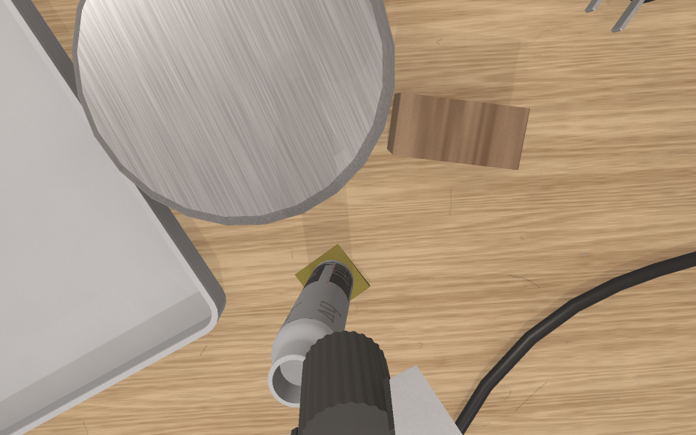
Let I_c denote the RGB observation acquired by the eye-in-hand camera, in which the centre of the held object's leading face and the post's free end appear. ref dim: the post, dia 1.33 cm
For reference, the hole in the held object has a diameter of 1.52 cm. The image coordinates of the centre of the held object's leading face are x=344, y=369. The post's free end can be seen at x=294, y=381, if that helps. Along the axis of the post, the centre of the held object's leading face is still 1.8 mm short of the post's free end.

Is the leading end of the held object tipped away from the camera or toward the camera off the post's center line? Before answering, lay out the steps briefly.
If it were straight, the held object would be seen about 24° from end-on
It's seen about 31° from end-on
Its tail end leans 31 - 24 = 7° away from the camera, so its leading end points toward the camera
Answer: toward
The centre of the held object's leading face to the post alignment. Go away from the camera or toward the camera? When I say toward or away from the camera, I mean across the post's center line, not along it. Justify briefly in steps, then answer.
Leading end at x=344, y=369, post at x=294, y=381
Gap along the axis ≈ 1.8 mm
Pushed straight on, it lands at x=345, y=365
Its miss has a component of 28.8 px toward the camera
Scale that way ≈ 4.01 px/mm
Offset = 28.8 / 4.01 = 7.2 mm
Answer: away
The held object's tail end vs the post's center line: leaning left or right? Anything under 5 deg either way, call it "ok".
right
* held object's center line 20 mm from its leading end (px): x=349, y=424
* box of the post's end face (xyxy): [267, 355, 322, 408]
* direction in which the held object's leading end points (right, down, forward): [-0.05, -0.25, 0.97]
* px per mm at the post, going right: 4.2
